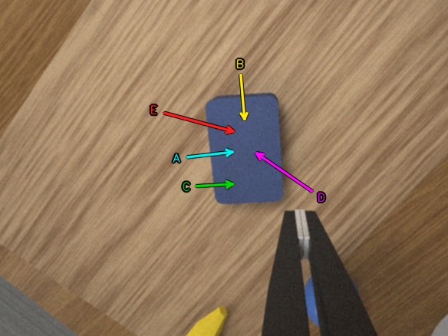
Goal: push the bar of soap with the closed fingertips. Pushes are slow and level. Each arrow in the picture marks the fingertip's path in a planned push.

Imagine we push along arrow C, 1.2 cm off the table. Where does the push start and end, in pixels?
From (196, 186) to (232, 184)

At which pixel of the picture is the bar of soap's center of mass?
(246, 147)

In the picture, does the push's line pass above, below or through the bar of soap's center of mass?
Below it

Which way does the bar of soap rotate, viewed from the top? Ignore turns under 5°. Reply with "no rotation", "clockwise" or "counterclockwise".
counterclockwise
